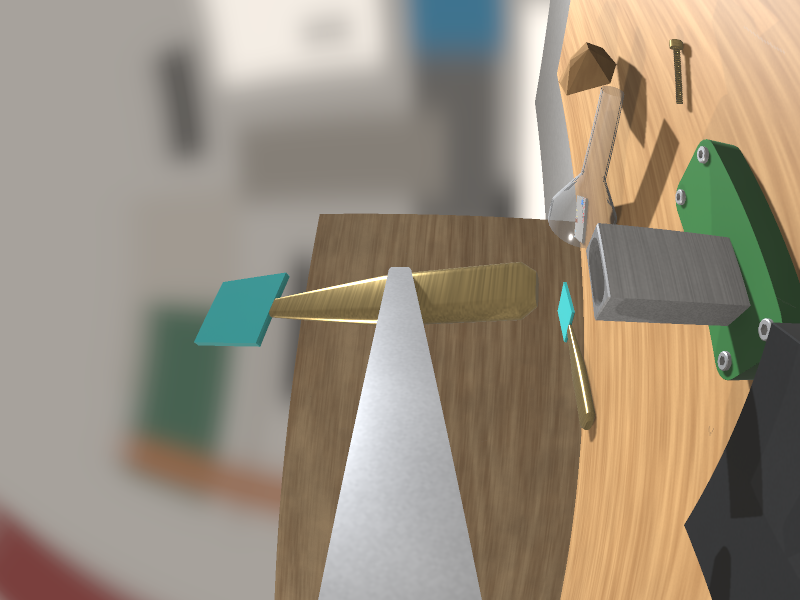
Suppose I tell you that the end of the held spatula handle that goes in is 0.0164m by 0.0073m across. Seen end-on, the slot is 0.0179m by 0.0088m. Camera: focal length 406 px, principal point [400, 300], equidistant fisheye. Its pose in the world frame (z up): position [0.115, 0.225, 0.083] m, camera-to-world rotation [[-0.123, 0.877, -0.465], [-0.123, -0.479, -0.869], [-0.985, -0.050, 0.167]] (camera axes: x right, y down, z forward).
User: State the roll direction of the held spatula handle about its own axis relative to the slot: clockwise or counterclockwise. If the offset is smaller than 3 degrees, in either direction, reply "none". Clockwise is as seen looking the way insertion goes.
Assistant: Counterclockwise
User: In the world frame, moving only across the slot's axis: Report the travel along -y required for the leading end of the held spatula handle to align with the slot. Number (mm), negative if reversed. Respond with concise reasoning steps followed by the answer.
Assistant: Move down in the image ≈ -5.2 mm, along [0.85, -0.53, 0.00]
Move farther from the camera ≈ -6.3 mm, along [-0.53, -0.85, 0.00]
y: -5.2 × -0.53 + -6.3 × -0.85 = 8.1 mm
So: -8.1
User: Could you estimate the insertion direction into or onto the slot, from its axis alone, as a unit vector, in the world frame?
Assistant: [0.00, 0.00, -1.00]
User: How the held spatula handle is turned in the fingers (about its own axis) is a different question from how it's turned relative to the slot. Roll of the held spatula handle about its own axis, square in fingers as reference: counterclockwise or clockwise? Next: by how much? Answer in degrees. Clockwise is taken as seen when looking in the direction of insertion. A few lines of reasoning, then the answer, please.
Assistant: Across its leading end, its midline runs from [536, 305] to [537, 273]
Square in the fingers, that would run from [535, 301] to [538, 277]
So it's rolled about 18° clockwise
So: Clockwise, 18 degrees
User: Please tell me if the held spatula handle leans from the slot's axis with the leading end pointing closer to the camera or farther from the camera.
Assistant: Closer
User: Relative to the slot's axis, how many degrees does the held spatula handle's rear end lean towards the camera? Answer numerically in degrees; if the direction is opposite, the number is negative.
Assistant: -18
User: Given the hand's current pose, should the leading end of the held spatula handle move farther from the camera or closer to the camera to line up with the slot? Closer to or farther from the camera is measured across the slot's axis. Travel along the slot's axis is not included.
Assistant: Closer
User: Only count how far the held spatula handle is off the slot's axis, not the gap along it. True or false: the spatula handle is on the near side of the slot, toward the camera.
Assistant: False
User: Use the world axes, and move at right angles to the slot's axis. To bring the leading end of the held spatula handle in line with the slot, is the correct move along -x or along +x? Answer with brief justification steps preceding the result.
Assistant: Move down in the image ≈ -5.2 mm, along [0.85, -0.53, 0.00]
Move farther from the camera ≈ -6.3 mm, along [-0.53, -0.85, 0.00]
x: -5.2 × 0.85 + -6.3 × -0.53 = -1.1 mm
So: -x
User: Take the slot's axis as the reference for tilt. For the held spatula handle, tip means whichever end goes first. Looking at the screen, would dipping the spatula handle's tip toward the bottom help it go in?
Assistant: Yes
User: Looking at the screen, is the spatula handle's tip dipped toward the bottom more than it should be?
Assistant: No
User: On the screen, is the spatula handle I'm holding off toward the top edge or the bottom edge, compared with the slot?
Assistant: bottom
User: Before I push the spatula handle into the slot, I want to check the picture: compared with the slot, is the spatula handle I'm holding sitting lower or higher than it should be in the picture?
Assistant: lower
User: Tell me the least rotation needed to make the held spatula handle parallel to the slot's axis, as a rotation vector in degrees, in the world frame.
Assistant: [-19, 3, 0]
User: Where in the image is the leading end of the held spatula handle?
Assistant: [537, 289]
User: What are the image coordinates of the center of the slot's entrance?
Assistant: [596, 271]
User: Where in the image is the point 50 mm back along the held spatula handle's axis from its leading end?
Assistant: [367, 301]
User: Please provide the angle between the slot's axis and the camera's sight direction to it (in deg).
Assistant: 72 degrees
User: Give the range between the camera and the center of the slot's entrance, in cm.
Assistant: 10.1 cm
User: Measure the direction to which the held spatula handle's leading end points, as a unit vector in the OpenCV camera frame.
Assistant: [0.88, -0.06, -0.46]
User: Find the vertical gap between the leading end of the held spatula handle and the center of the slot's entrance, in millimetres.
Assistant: 13.5 mm
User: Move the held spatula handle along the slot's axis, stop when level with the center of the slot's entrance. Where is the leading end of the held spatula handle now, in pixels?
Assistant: [587, 291]
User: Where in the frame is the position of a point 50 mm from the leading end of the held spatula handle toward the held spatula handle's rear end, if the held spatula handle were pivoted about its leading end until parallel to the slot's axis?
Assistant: [343, 280]
